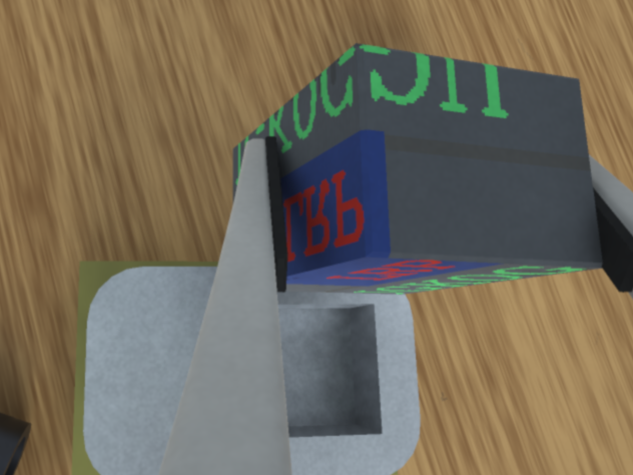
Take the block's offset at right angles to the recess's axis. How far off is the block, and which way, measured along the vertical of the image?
24 mm toward the top
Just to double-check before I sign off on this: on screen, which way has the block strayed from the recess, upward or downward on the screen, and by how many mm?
Upward, 24 mm
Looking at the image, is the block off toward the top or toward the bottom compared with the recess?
It's off toward the top of the image.
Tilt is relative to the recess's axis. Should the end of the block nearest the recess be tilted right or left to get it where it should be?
right
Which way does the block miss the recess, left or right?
left
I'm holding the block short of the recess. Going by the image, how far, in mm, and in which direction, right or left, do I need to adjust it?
1 mm, right
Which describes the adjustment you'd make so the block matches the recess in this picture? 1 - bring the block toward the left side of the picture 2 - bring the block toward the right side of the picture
2
